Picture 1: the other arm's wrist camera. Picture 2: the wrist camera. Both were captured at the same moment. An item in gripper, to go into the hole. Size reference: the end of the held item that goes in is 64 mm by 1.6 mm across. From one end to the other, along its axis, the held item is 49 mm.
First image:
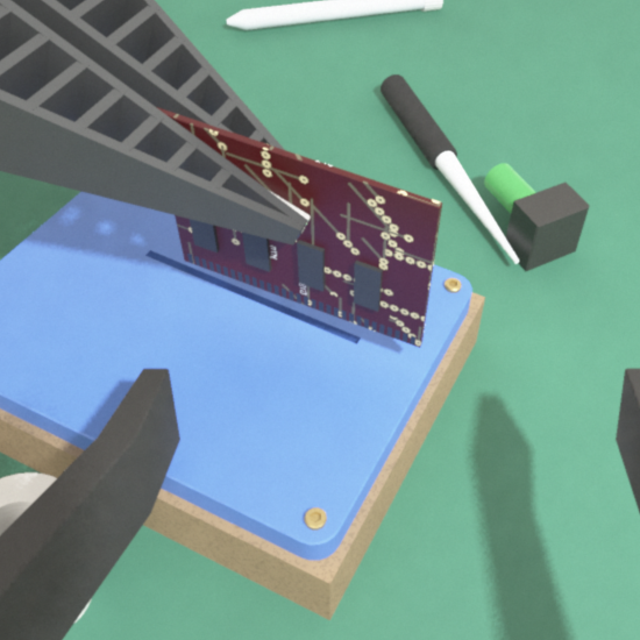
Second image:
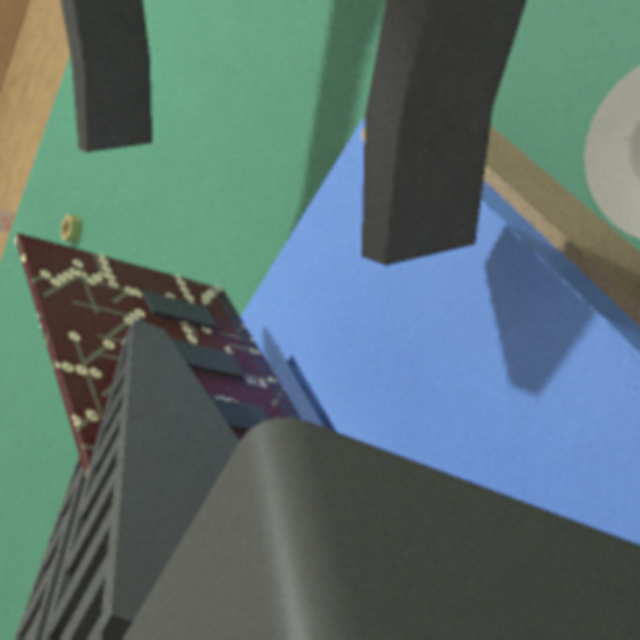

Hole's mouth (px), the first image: (249, 295)
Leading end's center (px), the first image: (300, 301)
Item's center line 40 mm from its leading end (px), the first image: (294, 187)
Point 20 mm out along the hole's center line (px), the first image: (244, 241)
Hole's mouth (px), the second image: (366, 491)
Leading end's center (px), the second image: (285, 396)
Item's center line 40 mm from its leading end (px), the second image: (98, 355)
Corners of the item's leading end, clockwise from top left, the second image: (225, 291), (371, 533), (366, 540), (222, 297)
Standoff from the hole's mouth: 10.7 mm
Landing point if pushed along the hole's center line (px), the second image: (330, 402)
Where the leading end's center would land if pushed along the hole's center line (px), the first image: (301, 328)
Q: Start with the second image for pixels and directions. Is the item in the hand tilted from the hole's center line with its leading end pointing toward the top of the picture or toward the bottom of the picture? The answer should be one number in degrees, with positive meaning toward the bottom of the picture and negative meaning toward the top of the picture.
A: +4
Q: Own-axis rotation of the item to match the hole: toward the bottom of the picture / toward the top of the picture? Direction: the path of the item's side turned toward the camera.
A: Down
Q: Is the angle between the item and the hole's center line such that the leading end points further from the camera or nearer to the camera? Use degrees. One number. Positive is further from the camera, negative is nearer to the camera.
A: +2
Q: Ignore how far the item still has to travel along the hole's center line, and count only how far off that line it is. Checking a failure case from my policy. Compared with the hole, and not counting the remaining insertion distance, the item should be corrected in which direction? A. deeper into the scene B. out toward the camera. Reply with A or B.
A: B
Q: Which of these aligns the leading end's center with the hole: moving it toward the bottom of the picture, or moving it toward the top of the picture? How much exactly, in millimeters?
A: Down, 14.9 mm
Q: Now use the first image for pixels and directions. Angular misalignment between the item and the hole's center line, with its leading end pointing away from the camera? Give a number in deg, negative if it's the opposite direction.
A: +4
